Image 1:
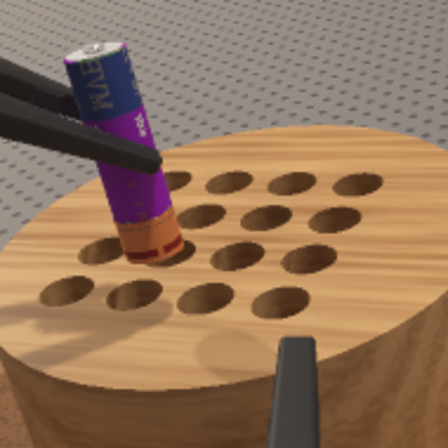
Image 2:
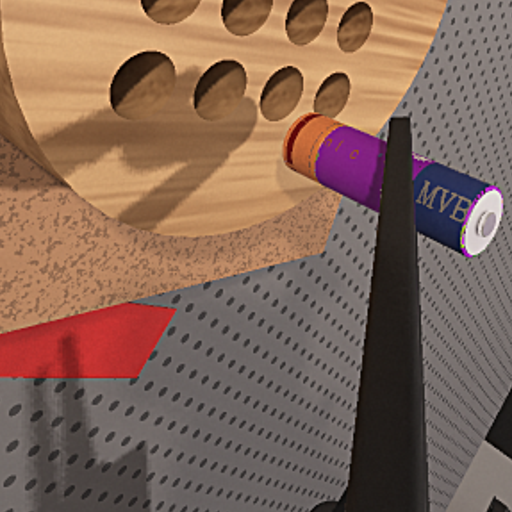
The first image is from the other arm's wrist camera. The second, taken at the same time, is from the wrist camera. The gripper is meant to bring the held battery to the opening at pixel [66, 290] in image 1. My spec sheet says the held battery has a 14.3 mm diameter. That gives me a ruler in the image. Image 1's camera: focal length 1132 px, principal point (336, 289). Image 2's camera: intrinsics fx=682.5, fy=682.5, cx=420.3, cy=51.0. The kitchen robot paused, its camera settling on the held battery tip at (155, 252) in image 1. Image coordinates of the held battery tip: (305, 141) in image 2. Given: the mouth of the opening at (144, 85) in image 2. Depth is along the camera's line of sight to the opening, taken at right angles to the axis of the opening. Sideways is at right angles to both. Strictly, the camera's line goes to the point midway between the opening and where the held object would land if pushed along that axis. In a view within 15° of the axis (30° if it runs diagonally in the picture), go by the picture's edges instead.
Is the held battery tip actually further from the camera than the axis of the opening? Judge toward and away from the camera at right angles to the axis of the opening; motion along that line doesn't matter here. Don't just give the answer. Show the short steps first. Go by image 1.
Image 1: tip at (155, 252), opening at (66, 290)
Image 2: tip at (305, 141), opening at (144, 85)
Let g be the gap along the axis, d the offset away from image 1's camera, and s the offset to the right in image 1
s ≈ 23.8 mm
In image 1 it looks 2.4 mm out along the axis: 0.88 g + 0.47 d - 0.02 s = 2.4
In image 2 it looks 36.5 mm out along the axis: 0.66 g - 0.65 d + 0.39 s = 36.5
Solving: g = 16.6 mm, d = -25.0 mm
=> No
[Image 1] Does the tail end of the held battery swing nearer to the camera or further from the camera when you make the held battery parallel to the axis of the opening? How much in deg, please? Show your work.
Tip at (155, 252)
50 mm back along its center line: (94, 51)
If it were straight, that would be at (100, 56)
The difference has a component of 8.2 px further from the camera
At about 1.42 px/mm, that's 8.2 / 1.42 = 5.8 mm
Its tail end leans asin(5.8 / 50) = 7° that way, so its tip points nearer to the camera
=> 7 degrees nearer
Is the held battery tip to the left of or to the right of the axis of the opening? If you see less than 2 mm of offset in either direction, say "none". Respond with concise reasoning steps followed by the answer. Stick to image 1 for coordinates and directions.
Tip at (155, 252), opening at (66, 290)
Gap along the axis ≈ 16.7 mm
Pushed straight in, it lands at (171, 309)
Its miss has a component of 94.7 px to the right
Scale that way ≈ 3.97 px/mm
Offset = 94.7 / 3.97 = 23.9 mm
=> Right
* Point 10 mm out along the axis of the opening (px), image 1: (55, 258)
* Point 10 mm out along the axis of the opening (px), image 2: (174, 103)
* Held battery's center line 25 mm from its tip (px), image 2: (385, 177)
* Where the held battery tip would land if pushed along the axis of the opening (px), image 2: (256, 114)
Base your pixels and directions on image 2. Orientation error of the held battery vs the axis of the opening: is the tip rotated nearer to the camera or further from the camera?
Further
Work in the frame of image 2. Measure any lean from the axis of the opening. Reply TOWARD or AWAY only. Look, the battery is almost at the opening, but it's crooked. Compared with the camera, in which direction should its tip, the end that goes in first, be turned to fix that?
TOWARD
